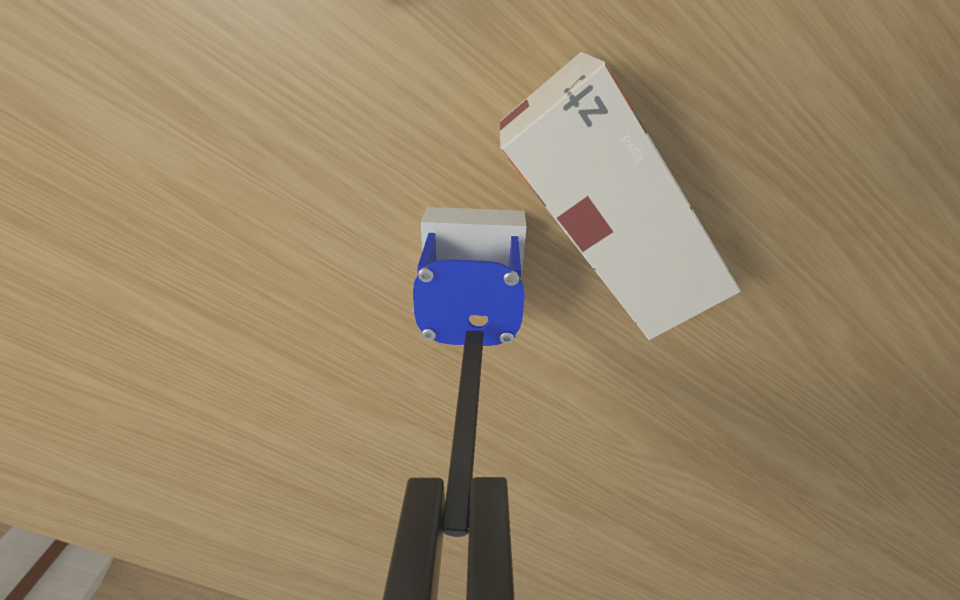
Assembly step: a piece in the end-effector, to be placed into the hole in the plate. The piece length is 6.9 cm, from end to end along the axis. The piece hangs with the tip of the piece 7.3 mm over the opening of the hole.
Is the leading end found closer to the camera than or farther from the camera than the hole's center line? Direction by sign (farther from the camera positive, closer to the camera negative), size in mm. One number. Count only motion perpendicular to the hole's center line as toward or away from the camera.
1
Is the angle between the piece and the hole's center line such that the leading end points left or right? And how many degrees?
1 degree right
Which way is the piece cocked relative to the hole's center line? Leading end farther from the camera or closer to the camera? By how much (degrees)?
12 degrees closer
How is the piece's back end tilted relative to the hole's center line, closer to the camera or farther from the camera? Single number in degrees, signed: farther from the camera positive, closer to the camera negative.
12
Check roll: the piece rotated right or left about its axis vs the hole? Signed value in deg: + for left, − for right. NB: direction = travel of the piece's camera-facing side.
3
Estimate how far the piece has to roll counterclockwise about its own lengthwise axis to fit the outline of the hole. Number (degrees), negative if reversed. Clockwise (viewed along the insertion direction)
-3
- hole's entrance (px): [478, 320]
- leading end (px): [474, 333]
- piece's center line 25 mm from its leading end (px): [469, 390]
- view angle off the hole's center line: 36 degrees
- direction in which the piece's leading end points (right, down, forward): [0.07, -0.71, 0.71]
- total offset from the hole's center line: 1 mm
